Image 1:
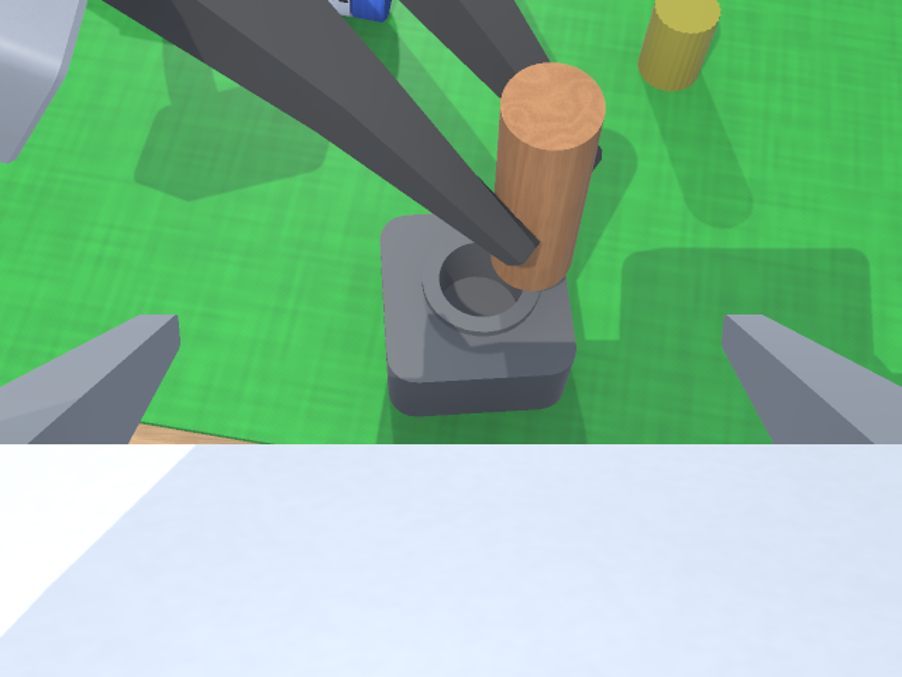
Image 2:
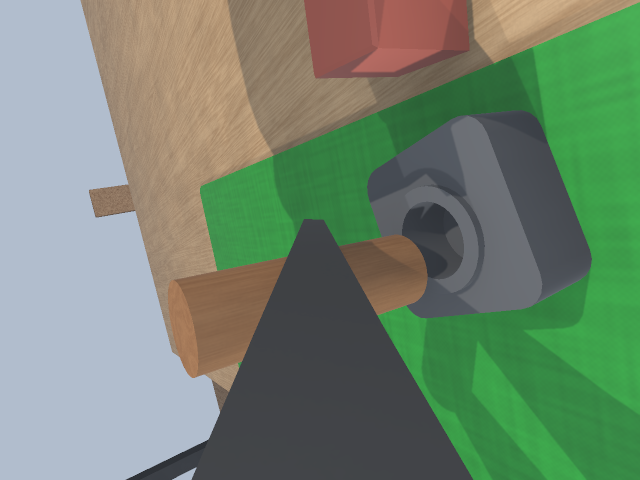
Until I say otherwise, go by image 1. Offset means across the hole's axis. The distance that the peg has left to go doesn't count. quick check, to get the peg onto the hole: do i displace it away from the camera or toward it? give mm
toward the camera, 9.4 mm

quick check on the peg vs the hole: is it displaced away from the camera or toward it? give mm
away from the camera, 9.4 mm

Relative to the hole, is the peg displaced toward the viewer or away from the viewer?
Away from the viewer

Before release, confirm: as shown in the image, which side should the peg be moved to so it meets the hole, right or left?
Left

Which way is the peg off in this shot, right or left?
It's off to the right.

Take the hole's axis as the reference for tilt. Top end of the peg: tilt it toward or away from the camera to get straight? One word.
away

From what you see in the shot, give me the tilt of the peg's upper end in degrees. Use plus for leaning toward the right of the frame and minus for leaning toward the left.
-1.7°

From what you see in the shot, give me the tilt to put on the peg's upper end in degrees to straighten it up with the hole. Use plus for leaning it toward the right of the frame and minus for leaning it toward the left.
1.7°

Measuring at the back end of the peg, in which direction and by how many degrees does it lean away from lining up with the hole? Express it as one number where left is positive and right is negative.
+1.7°
